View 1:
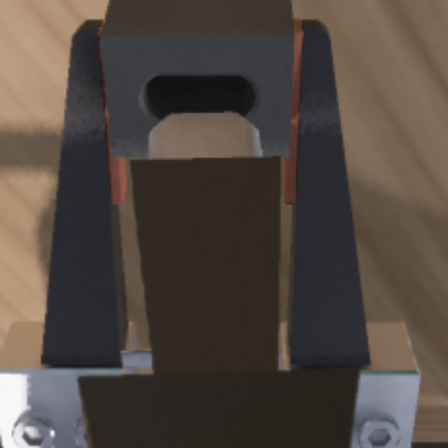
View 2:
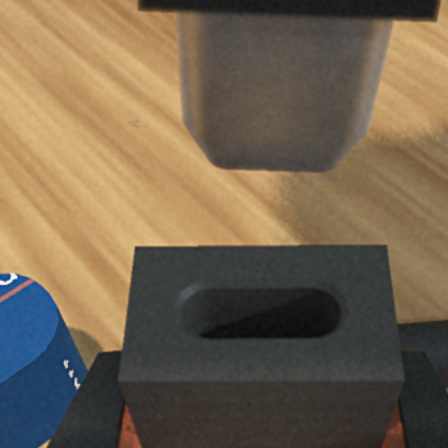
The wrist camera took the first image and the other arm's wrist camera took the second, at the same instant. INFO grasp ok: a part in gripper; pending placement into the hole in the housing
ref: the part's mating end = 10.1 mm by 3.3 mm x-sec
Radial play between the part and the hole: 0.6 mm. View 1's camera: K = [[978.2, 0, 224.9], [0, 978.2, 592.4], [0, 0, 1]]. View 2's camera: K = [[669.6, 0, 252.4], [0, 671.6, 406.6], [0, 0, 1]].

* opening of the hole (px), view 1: (199, 99)
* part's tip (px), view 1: (203, 126)
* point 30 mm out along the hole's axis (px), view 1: (188, 260)
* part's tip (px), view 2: (273, 155)
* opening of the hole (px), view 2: (260, 308)
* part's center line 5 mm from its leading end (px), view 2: (279, 77)
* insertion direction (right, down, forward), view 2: [0.01, 0.50, 0.86]
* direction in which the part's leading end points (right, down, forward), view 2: [-0.04, 0.45, 0.89]
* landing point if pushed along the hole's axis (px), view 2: (271, 283)
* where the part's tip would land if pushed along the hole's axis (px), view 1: (206, 76)
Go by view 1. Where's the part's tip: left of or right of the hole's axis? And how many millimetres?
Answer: right, 0.6 mm
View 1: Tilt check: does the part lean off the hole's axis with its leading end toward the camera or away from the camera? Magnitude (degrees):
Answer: toward, 3°
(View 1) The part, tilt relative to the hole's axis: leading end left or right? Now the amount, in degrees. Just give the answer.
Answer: left, 3°
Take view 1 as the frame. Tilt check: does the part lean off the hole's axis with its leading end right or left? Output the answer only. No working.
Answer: left
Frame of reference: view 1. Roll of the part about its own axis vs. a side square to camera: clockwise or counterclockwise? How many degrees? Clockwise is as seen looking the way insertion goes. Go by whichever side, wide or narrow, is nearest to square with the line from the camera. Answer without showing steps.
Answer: clockwise, 2°
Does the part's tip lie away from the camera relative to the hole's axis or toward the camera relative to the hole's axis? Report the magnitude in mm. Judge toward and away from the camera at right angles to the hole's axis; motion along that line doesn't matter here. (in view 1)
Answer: toward, 2.3 mm
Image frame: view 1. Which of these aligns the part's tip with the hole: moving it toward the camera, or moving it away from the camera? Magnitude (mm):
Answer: away, 2.3 mm
